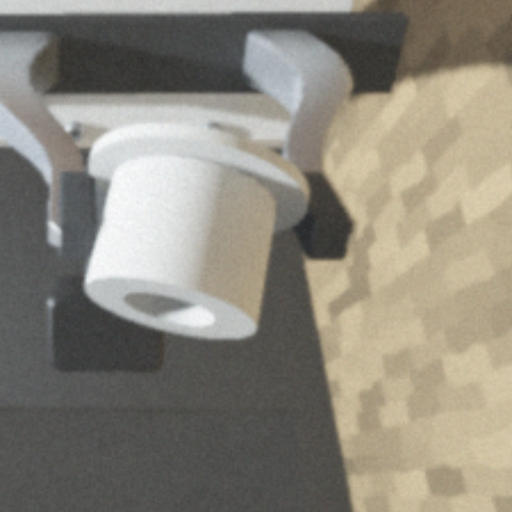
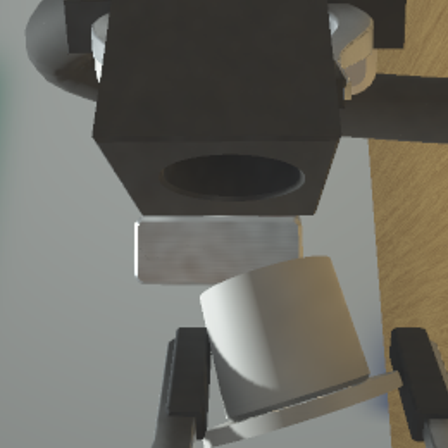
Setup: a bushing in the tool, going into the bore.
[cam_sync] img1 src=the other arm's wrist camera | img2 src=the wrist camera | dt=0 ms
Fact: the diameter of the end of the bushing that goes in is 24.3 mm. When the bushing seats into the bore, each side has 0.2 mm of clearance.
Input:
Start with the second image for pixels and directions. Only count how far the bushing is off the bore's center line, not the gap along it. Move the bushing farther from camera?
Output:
No

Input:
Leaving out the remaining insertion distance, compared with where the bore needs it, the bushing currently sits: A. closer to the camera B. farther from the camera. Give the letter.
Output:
B

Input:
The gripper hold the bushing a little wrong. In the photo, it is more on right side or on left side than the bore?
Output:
Right side

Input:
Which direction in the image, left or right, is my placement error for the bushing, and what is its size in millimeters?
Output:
Right, 5.9 mm

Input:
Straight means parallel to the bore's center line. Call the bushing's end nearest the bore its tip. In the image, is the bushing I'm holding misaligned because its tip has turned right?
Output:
No

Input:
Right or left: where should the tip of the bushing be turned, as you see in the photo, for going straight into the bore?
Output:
right

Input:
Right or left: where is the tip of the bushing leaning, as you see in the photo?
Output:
left
